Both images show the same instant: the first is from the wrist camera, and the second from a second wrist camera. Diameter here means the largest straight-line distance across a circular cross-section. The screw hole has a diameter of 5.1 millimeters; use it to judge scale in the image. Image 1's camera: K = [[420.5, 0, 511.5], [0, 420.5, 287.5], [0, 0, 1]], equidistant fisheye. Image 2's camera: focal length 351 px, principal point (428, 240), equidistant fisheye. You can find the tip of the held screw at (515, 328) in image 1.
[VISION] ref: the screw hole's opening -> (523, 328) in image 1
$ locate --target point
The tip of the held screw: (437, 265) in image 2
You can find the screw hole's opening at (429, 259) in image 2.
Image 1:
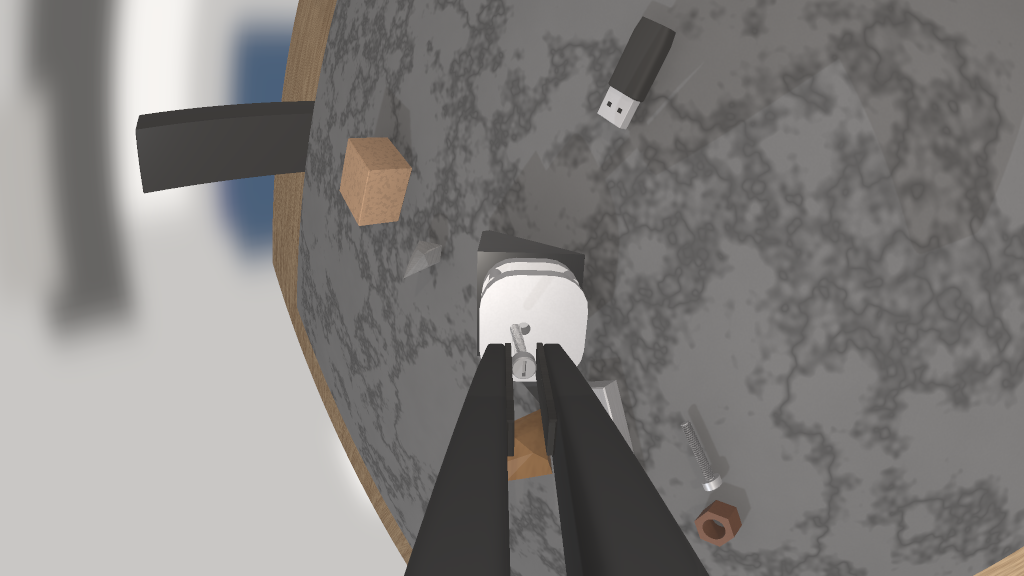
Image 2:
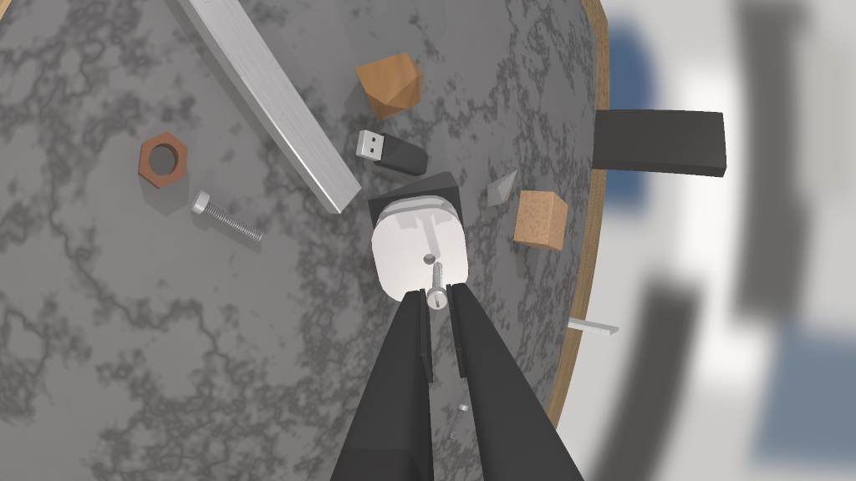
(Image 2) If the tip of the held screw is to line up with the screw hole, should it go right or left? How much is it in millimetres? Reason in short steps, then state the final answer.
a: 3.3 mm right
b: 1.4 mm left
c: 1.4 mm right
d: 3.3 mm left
Tip at (437, 265), screw hole at (429, 259)
Gap along the axis ≈ 4.1 mm
Pushed straight in, it lands at (437, 261)
Its miss has a component of 7.6 px right
Scale that way ≈ 2.31 px/mm
Offset = 7.6 / 2.31 = 3.3 mm
Final answer: d

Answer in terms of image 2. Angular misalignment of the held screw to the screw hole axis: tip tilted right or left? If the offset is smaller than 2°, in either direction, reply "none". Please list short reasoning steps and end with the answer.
Tip at (437, 265)
20 mm back along its center line: (437, 288)
If it were straight, that would be at (440, 287)
The difference has a component of 3.2 px left
At about 2.69 px/mm, that's 3.2 / 2.69 = 1.2 mm
Its rear end leans asin(1.2 / 20) = 3° that way, so its tip points right
Final answer: Right

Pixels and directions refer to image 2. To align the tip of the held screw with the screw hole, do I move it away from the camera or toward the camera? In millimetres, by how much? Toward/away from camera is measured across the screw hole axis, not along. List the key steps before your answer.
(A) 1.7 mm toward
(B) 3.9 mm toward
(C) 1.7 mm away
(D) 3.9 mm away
Image 2: tip at (437, 265), screw hole at (429, 259)
Image 1: tip at (515, 328), screw hole at (523, 328)
Let g be the gap along the axis, d the offset away from image 2's camera, and s the offset to the right in image 2
s ≈ 3.3 mm
In image 2 it looks 3.1 mm out along the axis: 0.39 g + 0.92 d - 0.03 s = 3.1
In image 1 it looks -0.4 mm out along the axis: 0.41 g - 0.89 d - 0.18 s = -0.4
Solving: g = 4.2 mm, d = 1.7 mm
Final answer: A

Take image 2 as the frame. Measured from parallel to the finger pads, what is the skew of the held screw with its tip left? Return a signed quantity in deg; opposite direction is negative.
-3
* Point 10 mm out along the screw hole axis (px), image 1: (524, 340)
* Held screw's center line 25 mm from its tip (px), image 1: (522, 361)
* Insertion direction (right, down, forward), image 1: [-0.02, -0.32, 0.95]
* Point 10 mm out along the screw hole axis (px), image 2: (430, 268)
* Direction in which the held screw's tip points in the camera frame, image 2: [0.03, -0.35, 0.93]
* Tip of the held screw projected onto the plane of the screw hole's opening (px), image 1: (514, 324)

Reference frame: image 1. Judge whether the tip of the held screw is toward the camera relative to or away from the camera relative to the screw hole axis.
Toward

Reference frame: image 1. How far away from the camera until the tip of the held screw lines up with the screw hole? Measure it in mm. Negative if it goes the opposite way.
2.2
